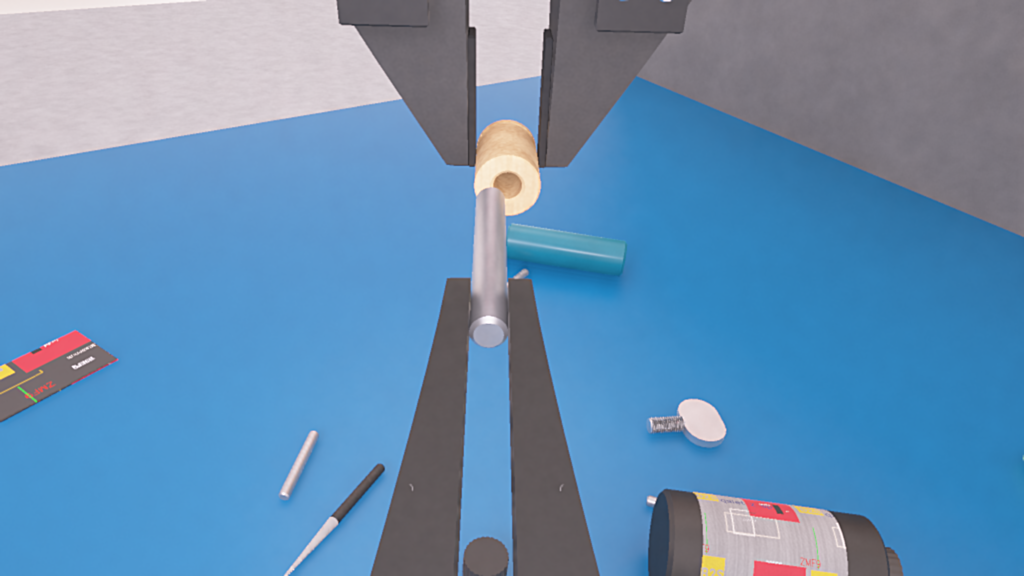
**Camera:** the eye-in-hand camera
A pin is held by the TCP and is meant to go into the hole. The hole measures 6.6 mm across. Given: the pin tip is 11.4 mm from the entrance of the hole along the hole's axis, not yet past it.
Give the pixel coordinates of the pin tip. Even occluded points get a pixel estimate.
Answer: (490, 198)
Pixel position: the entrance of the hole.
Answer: (507, 187)
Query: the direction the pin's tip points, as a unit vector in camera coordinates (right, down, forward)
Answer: [-0.02, -0.55, 0.84]
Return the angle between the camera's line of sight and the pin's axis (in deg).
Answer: 26°
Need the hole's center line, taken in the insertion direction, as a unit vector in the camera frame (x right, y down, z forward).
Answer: [-0.02, -0.55, 0.84]
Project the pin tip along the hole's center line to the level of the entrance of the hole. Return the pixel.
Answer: (490, 176)
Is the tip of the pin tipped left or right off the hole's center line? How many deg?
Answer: 0°
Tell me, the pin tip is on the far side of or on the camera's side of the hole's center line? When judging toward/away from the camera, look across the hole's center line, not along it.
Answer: camera's side
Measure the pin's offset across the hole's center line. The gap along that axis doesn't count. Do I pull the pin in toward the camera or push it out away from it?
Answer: Push it out away from the camera, 2.6 mm.
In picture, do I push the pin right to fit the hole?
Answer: Yes
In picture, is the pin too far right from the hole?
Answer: No
